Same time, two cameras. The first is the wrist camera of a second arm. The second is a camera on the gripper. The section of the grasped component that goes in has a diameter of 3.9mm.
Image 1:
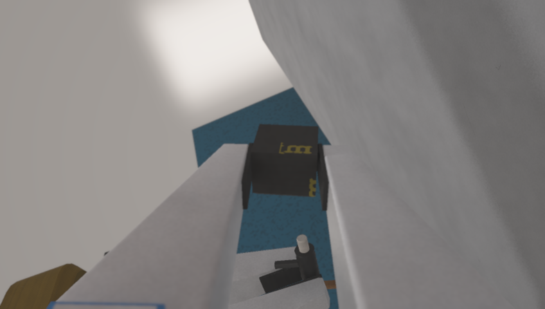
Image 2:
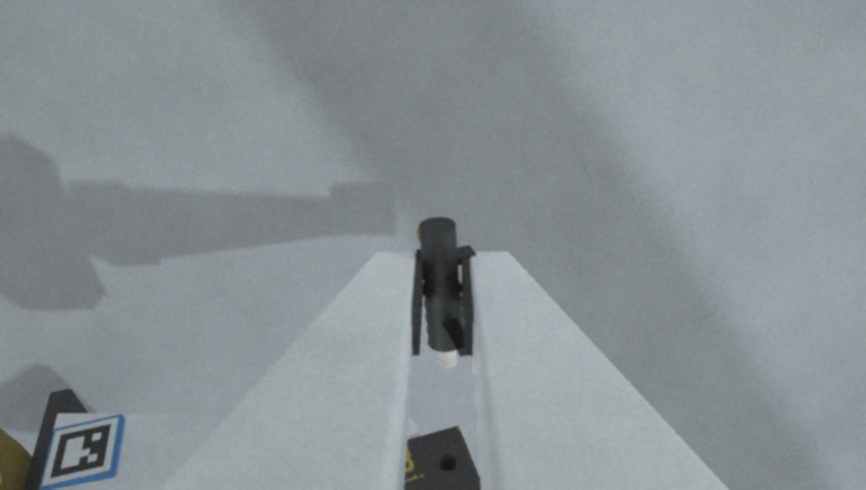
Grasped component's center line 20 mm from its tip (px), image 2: [441, 282]
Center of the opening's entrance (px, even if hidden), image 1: [287, 175]
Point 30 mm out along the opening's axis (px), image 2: [448, 381]
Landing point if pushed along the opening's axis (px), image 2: [447, 441]
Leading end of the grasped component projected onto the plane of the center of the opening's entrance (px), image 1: [303, 173]
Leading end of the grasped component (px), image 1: [301, 237]
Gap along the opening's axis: 28.9 mm
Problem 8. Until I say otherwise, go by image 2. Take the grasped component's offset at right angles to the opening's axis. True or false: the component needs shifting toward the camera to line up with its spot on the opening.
True
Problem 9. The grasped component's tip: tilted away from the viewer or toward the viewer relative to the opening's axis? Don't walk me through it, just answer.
Toward
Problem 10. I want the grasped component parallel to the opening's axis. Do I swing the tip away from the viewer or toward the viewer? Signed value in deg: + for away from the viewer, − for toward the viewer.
11
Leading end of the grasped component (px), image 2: [447, 362]
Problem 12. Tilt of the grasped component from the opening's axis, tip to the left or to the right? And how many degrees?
4 degrees right
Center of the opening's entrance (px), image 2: [447, 462]
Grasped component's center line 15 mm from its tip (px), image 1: [308, 266]
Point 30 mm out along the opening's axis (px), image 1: [286, 242]
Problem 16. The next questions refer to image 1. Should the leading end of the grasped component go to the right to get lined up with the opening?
No
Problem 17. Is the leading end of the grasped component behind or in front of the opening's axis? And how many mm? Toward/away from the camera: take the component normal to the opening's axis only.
1.5 mm behind
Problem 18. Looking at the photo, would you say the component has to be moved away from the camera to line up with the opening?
No
